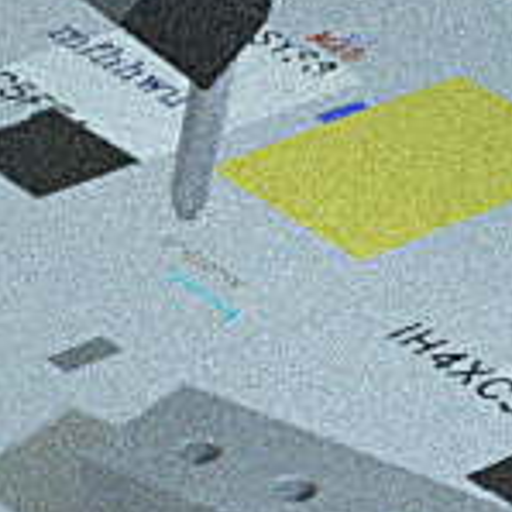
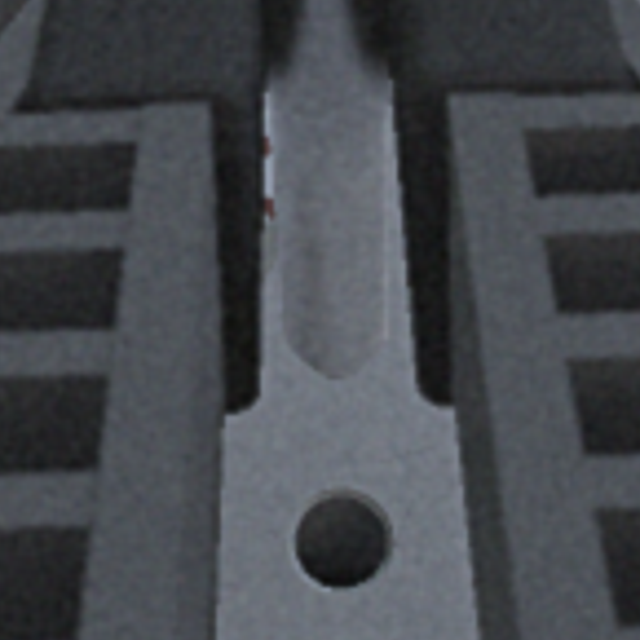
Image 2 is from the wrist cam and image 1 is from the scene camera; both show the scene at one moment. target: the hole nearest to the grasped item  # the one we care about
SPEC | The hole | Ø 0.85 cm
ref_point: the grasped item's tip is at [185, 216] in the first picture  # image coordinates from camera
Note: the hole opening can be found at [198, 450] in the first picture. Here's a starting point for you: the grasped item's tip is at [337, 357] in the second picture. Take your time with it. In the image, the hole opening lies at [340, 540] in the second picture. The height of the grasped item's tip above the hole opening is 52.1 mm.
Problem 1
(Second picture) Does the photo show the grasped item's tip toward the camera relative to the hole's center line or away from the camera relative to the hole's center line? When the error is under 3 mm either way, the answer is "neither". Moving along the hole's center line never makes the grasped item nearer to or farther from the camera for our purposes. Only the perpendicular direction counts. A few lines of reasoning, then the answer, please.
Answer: The second picture: tip at [337, 357], hole at [340, 540]
The first picture: tip at [185, 216], hole at [198, 450]
Let g be the gap along the axis, d the offset away from the second picture's camera, and s the offset to the right in the second picture
s ≈ 0.0 mm
In the second picture it looks 13.1 mm out along the axis: 0.27 g + 0.96 d = 13.1
In the first picture it looks 44.1 mm out along the axis: 0.84 g - 0.08 d - 0.53 s = 44.1
Solving: g = 52.4 mm, d = -1.1 mm
Answer: neither
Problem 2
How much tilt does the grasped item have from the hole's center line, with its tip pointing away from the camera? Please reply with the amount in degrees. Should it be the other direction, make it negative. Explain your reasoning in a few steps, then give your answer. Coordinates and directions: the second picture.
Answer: If it were straight, the grasped item would be seen about 19° from end-on
It's seen about 31° from end-on
Its rear end leans 31 - 19 = 12° away from the camera, so its tip points toward the camera
Answer: -12
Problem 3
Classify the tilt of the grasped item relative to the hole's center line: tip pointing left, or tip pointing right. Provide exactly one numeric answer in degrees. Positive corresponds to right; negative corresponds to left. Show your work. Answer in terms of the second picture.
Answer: Tip at [337, 357]
30 mm back along its center line: [328, 114]
If it were straight, that would be at [334, 196]
The difference has a component of 4.0 px left
At about 15.6 px/mm, that's 4.0 / 15.6 = 0.3 mm
Its rear end leans asin(0.3 / 30) = 1° that way, so its tip points right
Answer: 1
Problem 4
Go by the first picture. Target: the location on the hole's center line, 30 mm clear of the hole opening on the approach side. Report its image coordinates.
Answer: [193, 318]
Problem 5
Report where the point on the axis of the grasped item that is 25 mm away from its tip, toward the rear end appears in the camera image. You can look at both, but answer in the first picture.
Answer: [208, 98]
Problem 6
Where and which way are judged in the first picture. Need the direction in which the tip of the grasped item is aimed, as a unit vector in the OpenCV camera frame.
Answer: [-0.21, 0.77, 0.60]
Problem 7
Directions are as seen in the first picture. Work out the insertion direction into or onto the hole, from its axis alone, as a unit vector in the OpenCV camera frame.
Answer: [-0.01, 0.80, 0.60]
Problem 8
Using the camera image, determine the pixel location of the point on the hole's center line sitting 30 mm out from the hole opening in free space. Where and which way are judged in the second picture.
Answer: [338, 438]
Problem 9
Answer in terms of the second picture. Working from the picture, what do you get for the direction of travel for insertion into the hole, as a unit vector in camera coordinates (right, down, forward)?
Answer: [0.02, 0.50, 0.87]
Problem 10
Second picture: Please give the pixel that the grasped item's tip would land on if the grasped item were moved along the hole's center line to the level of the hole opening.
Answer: [340, 551]
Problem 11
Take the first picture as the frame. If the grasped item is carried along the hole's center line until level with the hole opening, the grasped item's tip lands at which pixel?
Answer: [193, 450]
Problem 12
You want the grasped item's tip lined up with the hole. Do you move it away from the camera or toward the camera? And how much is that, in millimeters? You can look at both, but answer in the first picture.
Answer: Toward, 0.1 mm
